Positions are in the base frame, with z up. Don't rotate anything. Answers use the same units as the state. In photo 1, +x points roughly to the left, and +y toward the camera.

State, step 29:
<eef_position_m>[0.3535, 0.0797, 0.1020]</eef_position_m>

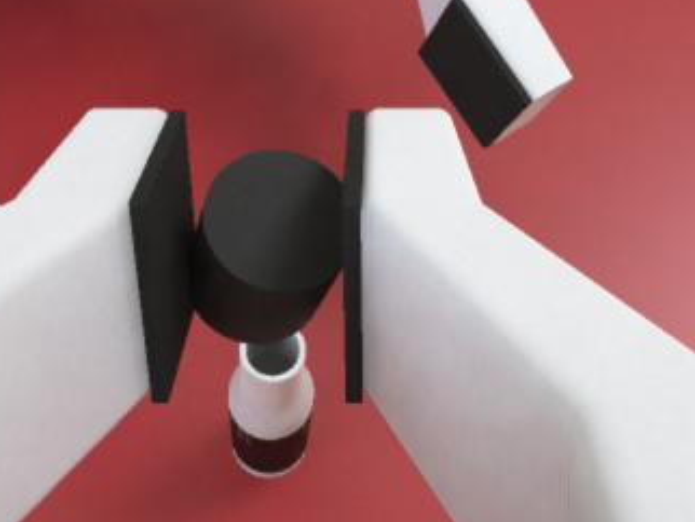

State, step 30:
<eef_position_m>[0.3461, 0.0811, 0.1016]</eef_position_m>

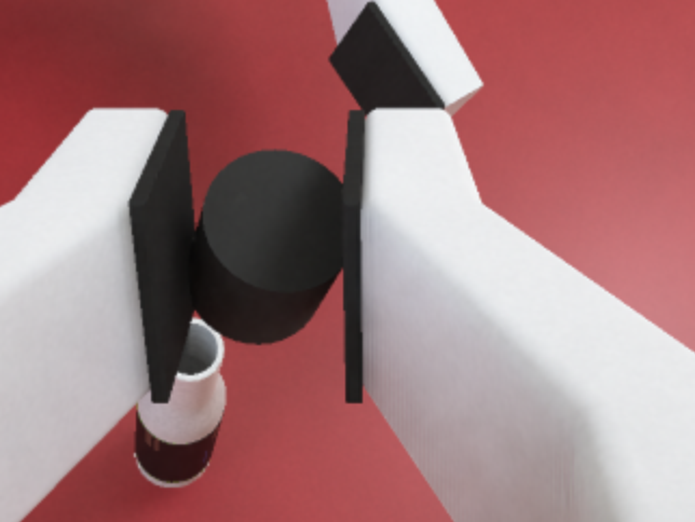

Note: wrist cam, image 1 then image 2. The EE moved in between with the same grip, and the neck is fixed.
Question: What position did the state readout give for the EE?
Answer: [0.3461, 0.0811, 0.1016]

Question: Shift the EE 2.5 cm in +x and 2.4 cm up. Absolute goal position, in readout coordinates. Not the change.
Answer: [0.3711, 0.0811, 0.1256]
